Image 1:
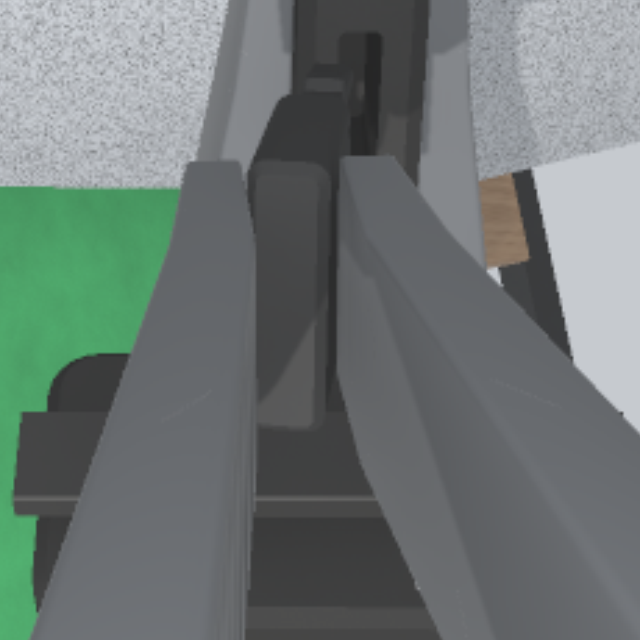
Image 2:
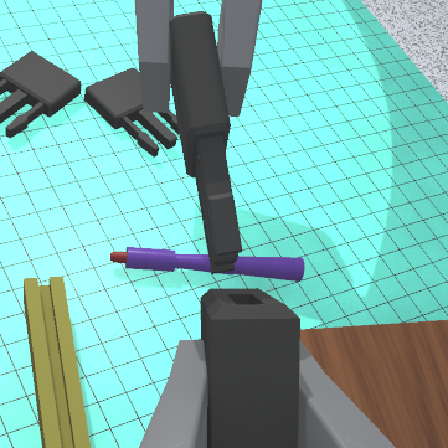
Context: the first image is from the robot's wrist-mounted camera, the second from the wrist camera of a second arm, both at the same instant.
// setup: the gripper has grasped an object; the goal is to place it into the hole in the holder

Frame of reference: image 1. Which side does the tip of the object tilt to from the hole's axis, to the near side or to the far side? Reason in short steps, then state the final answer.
Tip at (330, 151)
30 mm back along its center line: (299, 255)
If it were straight, that would be at (346, 315)
The difference has a component of 57.7 px to the near side
At about 8.26 px/mm, that's 57.7 / 8.26 = 7.0 mm
Its tail end leans asin(7.0 / 30) = 13° that way, so its tip points to the far side
Answer: Far side
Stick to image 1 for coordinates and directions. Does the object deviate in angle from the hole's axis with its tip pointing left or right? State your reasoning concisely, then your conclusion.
Tip at (330, 151)
30 mm back along its center line: (299, 255)
If it were straight, that would be at (346, 315)
The difference has a component of 39.7 px left
At about 10.37 px/mm, that's 39.7 / 10.37 = 3.8 mm
Its tail end leans asin(3.8 / 30) = 7° that way, so its tip points right
Answer: Right
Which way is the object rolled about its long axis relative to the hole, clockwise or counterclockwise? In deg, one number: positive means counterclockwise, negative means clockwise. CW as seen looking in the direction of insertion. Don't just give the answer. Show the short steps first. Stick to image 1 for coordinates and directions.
Across its tip, its midline runs from (310, 149) to (350, 152)
Matched to the hole, that would run from (310, 149) to (350, 152)
So it's rolled about 0°
Answer: 0
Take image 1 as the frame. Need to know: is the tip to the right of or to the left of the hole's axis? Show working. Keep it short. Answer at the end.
Tip at (330, 151), hole at (357, 120)
Gap along the axis ≈ 6.7 mm
Pushed straight in, it lands at (327, 120)
Its miss has a component of 29.3 px left
Scale that way ≈ 8.67 px/mm
Offset = 29.3 / 8.67 = 3.4 mm
Answer: Left
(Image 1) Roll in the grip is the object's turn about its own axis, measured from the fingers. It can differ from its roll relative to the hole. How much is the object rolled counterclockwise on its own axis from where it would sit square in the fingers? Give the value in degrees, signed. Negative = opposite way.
-1
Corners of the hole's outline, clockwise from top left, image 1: (338, 32), (383, 32), (374, 203), (333, 203)
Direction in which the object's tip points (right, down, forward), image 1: [0.20, -0.35, 0.91]
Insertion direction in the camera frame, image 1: [0.03, -0.55, 0.83]
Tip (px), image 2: (226, 262)
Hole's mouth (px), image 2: (244, 298)
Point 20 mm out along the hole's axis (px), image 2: (244, 188)
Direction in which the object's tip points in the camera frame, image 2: [0.17, 0.98, -0.04]
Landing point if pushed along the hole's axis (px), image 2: (226, 298)
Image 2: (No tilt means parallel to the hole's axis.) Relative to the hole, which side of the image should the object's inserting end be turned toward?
Left
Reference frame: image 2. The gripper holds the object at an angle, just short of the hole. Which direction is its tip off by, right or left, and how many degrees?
Right, 10 degrees
